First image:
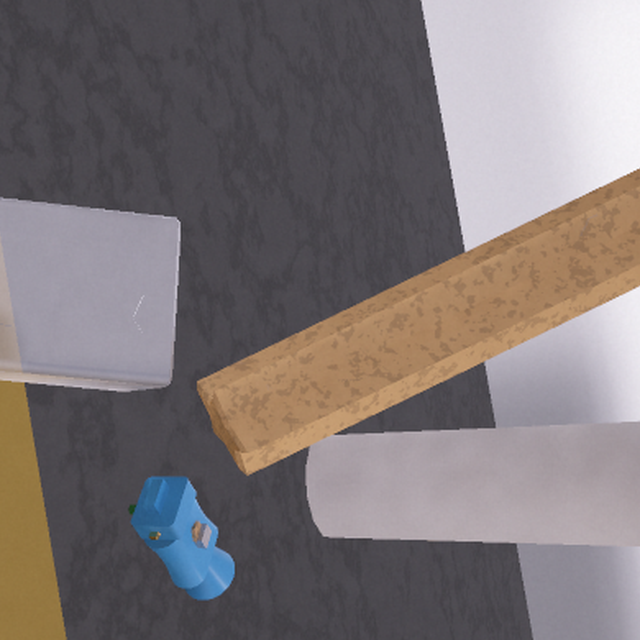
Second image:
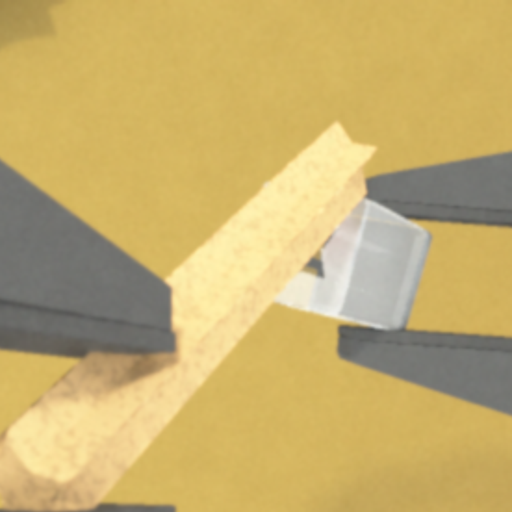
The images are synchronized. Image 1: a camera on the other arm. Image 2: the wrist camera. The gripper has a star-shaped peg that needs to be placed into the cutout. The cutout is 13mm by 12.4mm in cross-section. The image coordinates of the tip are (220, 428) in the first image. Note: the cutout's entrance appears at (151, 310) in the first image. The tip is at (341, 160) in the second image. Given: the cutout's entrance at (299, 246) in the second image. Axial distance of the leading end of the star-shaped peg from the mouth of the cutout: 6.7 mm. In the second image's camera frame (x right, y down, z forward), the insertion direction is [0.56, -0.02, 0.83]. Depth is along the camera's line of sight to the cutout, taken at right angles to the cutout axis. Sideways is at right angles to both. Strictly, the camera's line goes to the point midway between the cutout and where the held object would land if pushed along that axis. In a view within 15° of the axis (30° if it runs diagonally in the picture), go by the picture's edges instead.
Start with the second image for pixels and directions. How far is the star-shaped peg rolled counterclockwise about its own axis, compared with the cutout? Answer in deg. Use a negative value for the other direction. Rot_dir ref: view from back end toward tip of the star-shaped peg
-8
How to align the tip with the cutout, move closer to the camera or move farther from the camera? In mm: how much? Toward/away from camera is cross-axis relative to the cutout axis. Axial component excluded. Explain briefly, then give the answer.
The second image: tip at (341, 160), cutout at (299, 246)
The first image: tip at (220, 428), cutout at (151, 310)
Let g be the gap along the axis, d the offset away from the second image's camera, and s the offset downward in the second image
s ≈ -14.3 mm
In the second image it looks -1.1 mm out along the axis: 0.45 g + 0.89 d + 0.08 s = -1.1
In the first image it looks 8.8 mm out along the axis: 0.96 g - 0.26 d - 0.1 s = 8.8
Solving: g = 6.8 mm, d = -3.4 mm
So: farther, 3.4 mm
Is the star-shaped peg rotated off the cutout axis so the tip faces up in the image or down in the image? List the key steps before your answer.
Tip at (341, 160)
50 mm back along its center line: (201, 305)
If it were straight, that would be at (165, 57)
The difference has a component of 208.7 px down in the image
At about 9.09 px/mm, that's 208.7 / 9.09 = 23.0 mm
Its back end leans asin(23.0 / 50) = 27° that way, so its tip points up in the image
So: up
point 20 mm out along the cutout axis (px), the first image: (312, 327)
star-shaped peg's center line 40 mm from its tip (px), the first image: (547, 270)
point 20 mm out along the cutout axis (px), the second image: (241, 225)
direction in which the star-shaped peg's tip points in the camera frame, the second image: [0.47, -0.55, 0.69]
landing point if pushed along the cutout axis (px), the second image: (358, 170)
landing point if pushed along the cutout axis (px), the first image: (161, 422)
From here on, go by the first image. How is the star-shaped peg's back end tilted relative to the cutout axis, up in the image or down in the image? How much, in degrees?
up, 31 deg
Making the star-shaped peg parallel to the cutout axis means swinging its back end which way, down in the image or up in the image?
down
